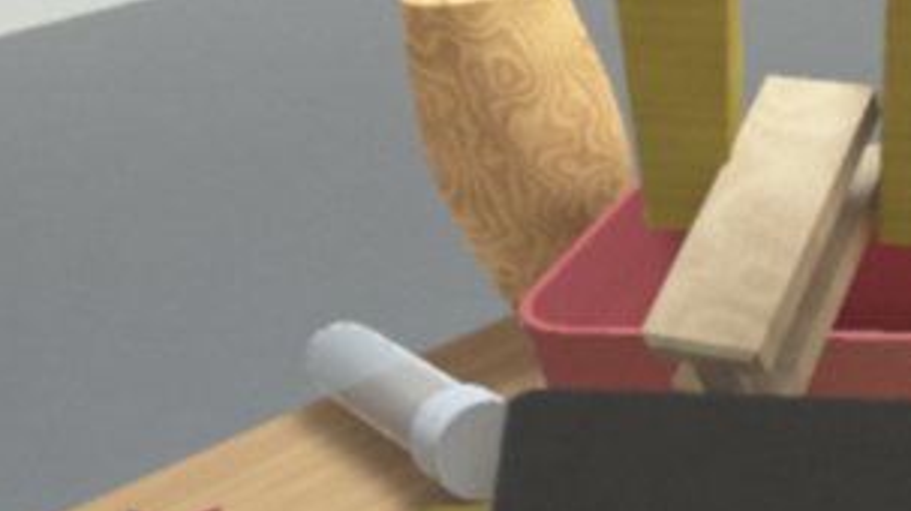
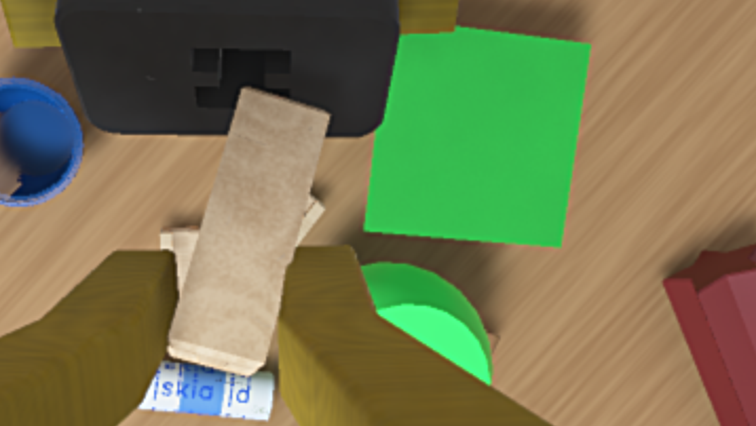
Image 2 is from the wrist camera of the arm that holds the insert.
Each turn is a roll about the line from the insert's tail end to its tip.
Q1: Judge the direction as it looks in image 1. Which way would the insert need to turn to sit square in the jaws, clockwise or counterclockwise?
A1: Clockwise
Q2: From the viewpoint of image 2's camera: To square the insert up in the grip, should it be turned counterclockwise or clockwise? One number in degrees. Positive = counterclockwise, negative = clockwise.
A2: 12
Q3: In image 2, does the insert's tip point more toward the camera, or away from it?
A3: Away
